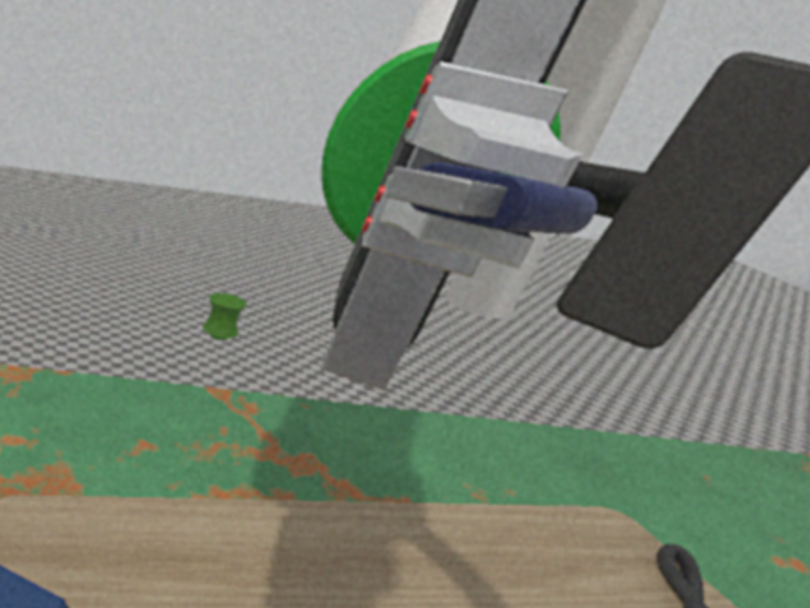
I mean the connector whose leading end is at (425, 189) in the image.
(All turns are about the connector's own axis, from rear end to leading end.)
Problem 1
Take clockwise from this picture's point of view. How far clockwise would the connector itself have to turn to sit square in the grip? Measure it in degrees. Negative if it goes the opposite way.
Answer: +4
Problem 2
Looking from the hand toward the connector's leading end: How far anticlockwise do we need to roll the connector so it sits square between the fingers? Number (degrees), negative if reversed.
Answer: +4
